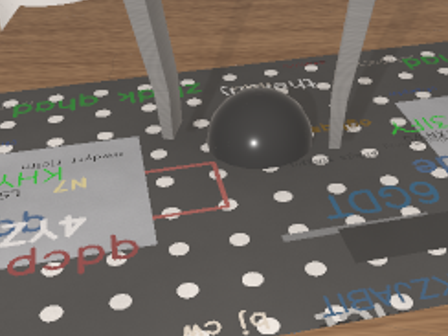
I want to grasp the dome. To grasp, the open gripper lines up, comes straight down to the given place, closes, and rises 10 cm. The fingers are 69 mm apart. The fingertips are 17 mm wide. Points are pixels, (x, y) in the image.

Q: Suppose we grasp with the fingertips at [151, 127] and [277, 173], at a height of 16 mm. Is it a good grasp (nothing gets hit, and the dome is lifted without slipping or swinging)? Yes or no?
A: No
